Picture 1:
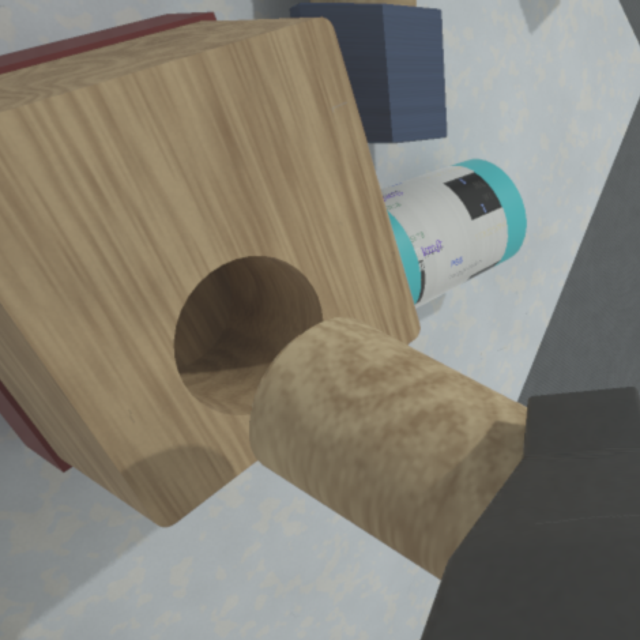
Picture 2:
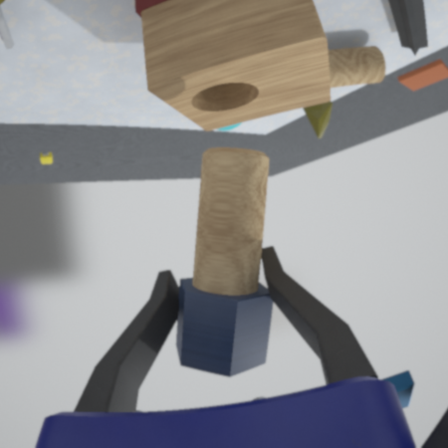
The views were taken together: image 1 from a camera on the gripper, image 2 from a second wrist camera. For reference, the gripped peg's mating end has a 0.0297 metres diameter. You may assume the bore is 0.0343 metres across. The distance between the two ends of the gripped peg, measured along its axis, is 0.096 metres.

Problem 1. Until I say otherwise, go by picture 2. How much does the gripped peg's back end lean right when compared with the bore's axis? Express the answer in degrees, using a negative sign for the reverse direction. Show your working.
Leading end at (236, 152)
50 mm back along its center line: (227, 263)
If it were straight, that would be at (255, 263)
The difference has a component of 28.0 px left
At about 2.28 px/mm, that's 28.0 / 2.28 = 12.3 mm
Its back end leans asin(12.3 / 50) = 14° that way, so its leading end points right
Answer: -14

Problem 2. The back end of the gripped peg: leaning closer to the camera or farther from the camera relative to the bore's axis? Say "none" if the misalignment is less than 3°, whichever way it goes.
farther

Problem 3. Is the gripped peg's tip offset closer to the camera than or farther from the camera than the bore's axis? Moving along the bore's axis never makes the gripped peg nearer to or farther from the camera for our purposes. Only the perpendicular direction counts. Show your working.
Picture 2: leading end at (236, 152), bore at (225, 98)
Picture 1: leading end at (310, 389), bore at (255, 337)
Let g be the gap along the axis, d the offset away from picture 2's camera, and s the offset to the right in picture 2
s ≈ 0.6 mm
In picture 2 it looks 24.6 mm out along the axis: 0.92 g + 0.39 d = 24.6
In picture 1 it looks 5.4 mm across the axis (down is positive): -0.6 d - 0.8 s = 5.4
Solving: g = 30.9 mm, d = -9.8 mm
Answer: closer
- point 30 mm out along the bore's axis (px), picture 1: (351, 372)
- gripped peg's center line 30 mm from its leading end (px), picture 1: (447, 469)
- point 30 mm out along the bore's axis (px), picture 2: (235, 155)
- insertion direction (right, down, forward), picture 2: [-0.16, -0.97, 0.18]
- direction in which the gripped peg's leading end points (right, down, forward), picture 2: [0.08, -1.00, 0.05]
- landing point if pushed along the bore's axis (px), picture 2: (225, 90)
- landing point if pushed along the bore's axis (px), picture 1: (211, 349)

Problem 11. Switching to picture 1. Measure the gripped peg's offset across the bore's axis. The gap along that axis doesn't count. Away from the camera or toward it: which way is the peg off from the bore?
toward

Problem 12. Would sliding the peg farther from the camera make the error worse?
No
